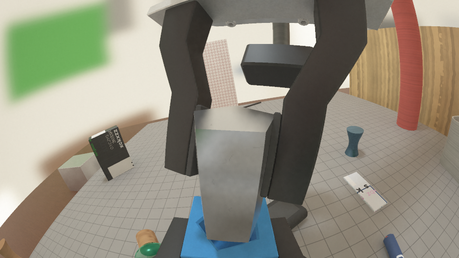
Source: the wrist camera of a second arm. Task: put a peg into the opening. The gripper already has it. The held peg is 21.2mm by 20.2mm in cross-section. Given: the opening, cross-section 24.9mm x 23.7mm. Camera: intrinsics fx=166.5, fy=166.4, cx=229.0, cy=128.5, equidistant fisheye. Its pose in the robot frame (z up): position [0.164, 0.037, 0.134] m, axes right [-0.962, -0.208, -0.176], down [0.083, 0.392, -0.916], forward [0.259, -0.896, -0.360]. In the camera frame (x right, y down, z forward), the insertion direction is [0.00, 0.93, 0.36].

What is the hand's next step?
Twist the peg 23 degrees counterclockwise, as seen from its back end. Move the peg 6 mm to the far side. Then slide it straight in.

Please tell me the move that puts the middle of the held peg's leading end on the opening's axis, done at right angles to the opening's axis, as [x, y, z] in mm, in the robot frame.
[1.4, -5.6, 0.0]

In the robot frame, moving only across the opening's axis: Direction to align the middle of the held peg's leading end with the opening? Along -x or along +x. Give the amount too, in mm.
+x, 1 mm

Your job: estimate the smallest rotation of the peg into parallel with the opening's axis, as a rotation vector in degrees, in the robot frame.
[0, 1, 0]
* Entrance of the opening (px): (229, 223)
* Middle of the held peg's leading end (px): (230, 220)
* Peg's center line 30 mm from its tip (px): (232, 145)
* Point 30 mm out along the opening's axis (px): (229, 165)
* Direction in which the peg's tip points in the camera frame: [-0.02, 0.93, 0.36]
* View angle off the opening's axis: 36 degrees
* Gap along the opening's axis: 10 mm
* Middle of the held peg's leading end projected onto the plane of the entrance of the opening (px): (229, 234)
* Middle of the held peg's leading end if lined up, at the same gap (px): (229, 208)
